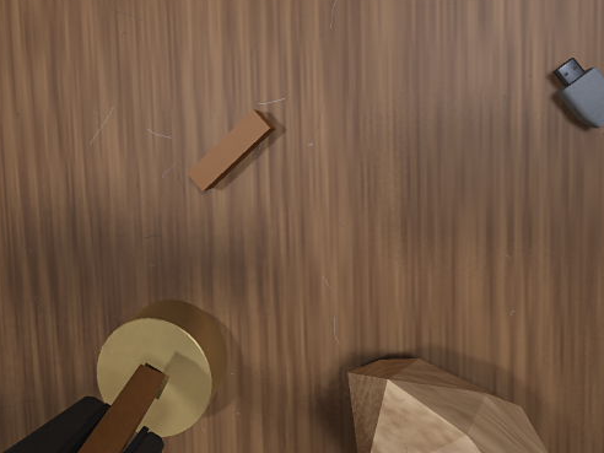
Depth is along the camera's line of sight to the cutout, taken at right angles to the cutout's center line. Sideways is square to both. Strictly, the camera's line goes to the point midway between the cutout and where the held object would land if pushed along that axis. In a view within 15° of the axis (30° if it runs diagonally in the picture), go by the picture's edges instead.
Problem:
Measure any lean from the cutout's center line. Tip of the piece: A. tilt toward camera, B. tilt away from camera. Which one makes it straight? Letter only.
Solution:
B
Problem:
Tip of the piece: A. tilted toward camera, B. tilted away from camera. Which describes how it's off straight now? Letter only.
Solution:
A
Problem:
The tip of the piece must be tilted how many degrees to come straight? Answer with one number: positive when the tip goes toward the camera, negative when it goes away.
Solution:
-7°
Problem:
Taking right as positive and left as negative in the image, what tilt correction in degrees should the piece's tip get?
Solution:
9°
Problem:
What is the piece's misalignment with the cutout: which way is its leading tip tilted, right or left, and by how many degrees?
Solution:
Left, 9 degrees
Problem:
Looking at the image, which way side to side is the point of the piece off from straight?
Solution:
Left
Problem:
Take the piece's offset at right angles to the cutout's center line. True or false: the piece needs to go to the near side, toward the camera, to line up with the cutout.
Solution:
False
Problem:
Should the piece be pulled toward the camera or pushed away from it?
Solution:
pushed
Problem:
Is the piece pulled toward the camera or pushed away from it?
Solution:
pulled
